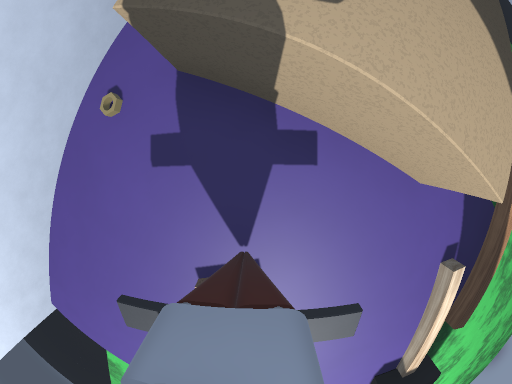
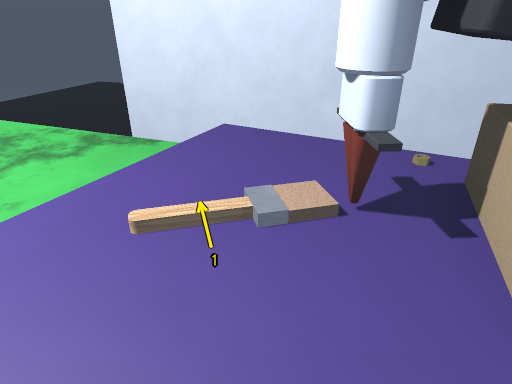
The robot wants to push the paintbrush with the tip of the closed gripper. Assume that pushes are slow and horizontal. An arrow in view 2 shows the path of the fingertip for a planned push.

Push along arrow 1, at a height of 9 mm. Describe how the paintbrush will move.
It slides, and turns clockwise by about 15° (seen from above).
